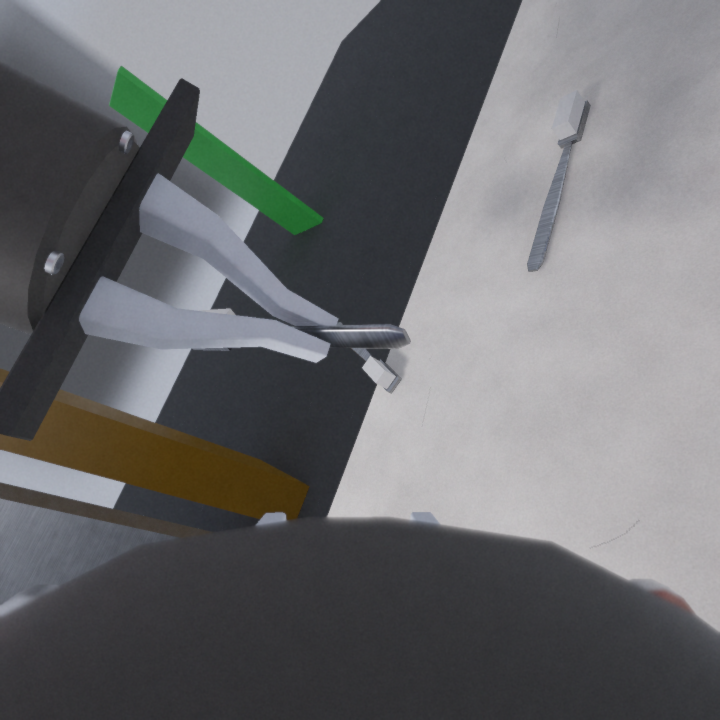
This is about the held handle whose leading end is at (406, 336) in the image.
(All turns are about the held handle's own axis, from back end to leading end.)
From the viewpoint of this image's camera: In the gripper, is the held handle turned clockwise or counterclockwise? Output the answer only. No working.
clockwise
